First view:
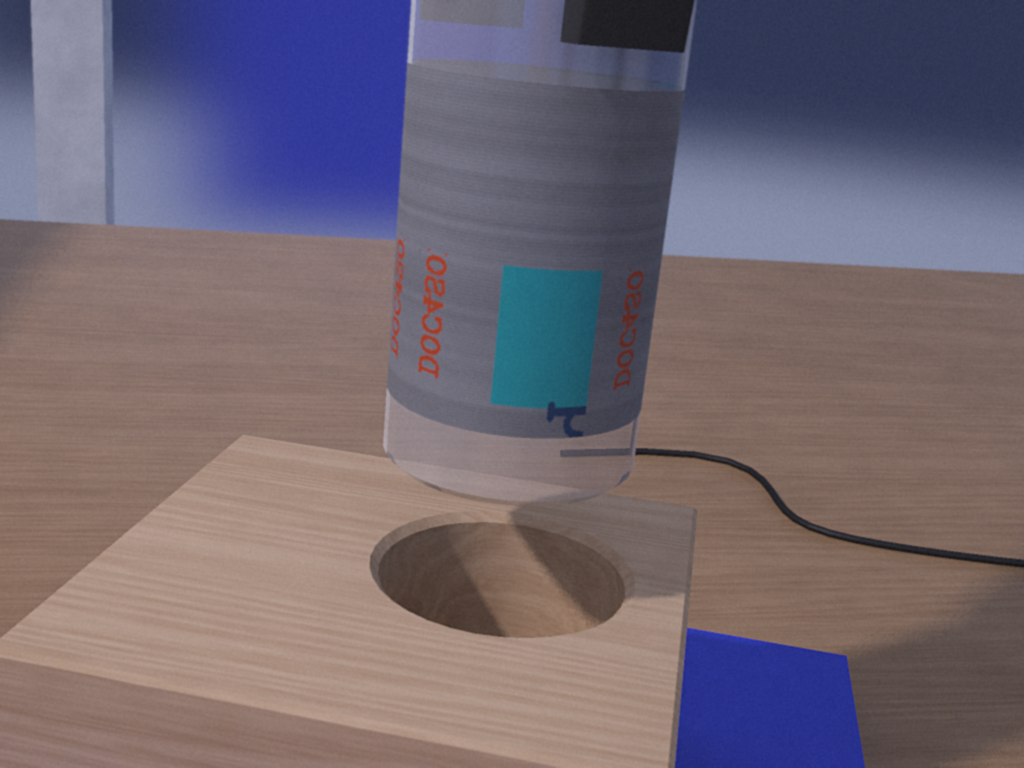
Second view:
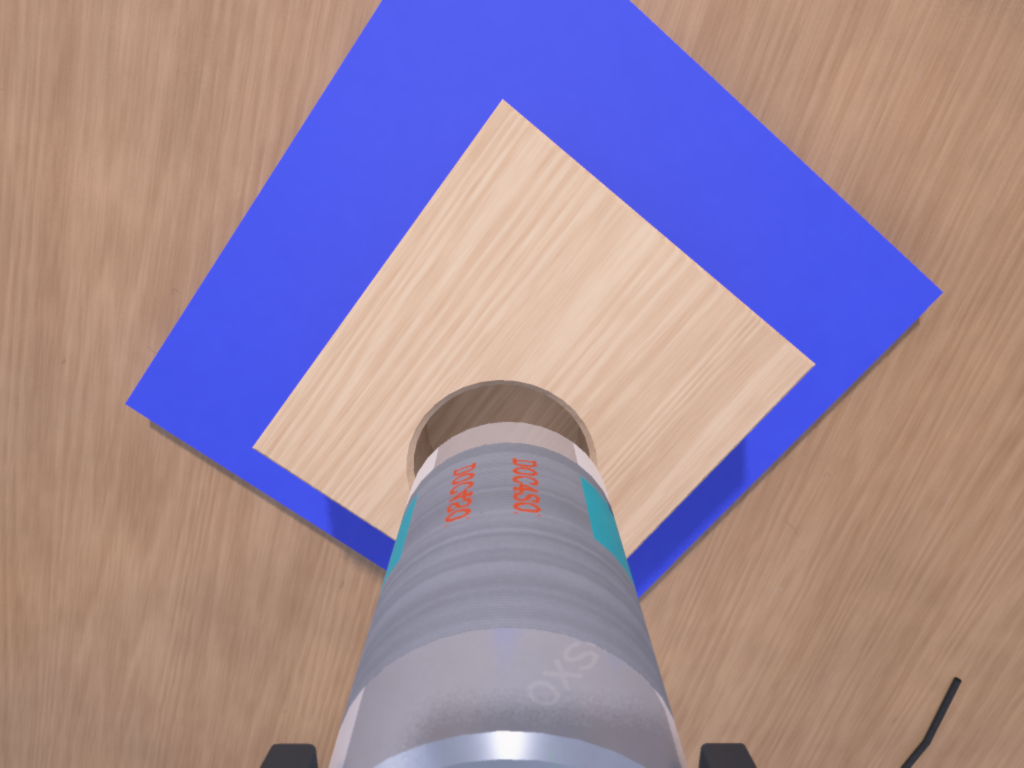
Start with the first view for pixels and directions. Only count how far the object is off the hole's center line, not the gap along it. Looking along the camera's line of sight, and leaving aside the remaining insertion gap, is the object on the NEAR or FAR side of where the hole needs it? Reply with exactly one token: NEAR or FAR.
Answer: FAR
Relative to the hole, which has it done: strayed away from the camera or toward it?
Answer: away
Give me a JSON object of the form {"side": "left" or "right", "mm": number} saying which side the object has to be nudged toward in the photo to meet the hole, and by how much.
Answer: {"side": "right", "mm": 1.4}
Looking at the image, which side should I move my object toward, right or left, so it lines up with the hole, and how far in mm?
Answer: Right, 1.4 mm
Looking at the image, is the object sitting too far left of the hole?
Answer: Yes
